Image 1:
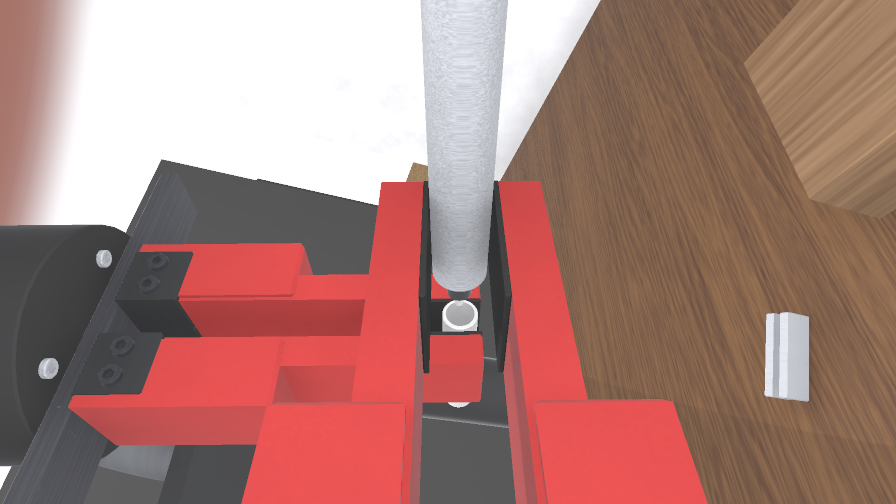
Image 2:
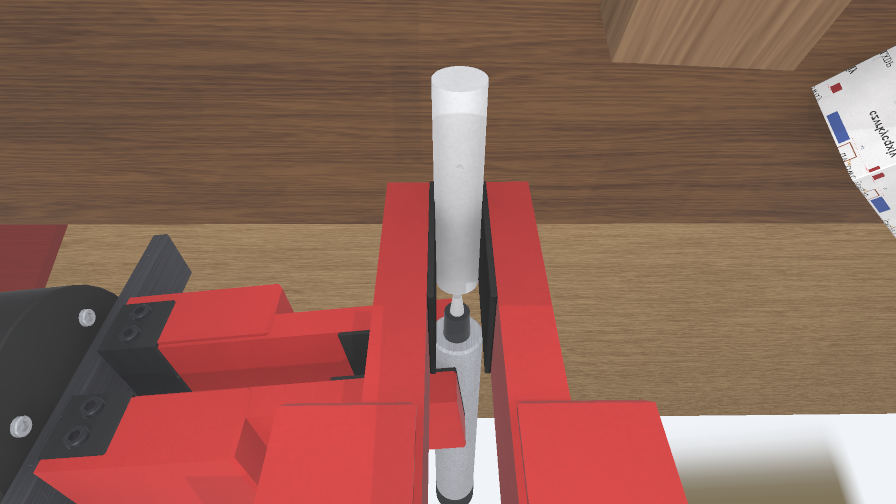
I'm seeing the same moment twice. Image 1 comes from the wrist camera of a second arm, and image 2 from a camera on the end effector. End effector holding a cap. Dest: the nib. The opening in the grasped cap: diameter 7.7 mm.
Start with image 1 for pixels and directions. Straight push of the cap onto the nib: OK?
Yes. It's lined up and straight, so push it straight on.
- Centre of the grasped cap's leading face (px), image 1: [460, 313]
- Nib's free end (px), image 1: [459, 302]
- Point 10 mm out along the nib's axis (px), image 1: [458, 323]
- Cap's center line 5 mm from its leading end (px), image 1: [459, 323]
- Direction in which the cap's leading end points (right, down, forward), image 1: [-0.01, -0.64, -0.77]
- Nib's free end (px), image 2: [457, 295]
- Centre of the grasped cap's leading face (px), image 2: [457, 280]
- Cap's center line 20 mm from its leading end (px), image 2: [458, 211]
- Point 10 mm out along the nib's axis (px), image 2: [457, 265]
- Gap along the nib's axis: 5 mm
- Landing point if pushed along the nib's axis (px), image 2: [457, 294]
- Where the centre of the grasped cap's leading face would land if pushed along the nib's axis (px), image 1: [460, 303]

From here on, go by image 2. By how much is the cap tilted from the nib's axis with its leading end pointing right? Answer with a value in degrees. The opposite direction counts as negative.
0.0

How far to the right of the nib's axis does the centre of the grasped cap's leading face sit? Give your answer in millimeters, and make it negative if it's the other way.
0
